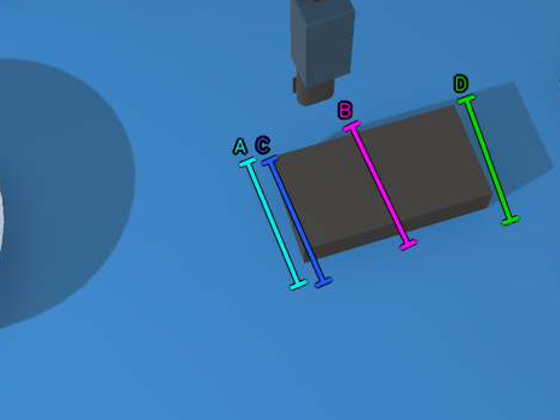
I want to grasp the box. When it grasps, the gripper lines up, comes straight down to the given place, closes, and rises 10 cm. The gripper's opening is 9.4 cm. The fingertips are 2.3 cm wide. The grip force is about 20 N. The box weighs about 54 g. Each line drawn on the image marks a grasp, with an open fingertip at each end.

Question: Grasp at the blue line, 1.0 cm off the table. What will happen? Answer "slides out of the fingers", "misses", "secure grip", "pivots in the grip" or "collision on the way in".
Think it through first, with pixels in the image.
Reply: Open fingertips: [269, 160] and [323, 282]
Way in: clear.
The fingers overlap it by 1.4 cm from their tips.
Width at the pads: 6.9 cm
Once gripped, the pads press on it head-on.
Weight: about 54 g
Center of mass: [380, 182], 6.0 cm horizontally from the middle of where it's gripped
The pads can hold that.
Answer: secure grip
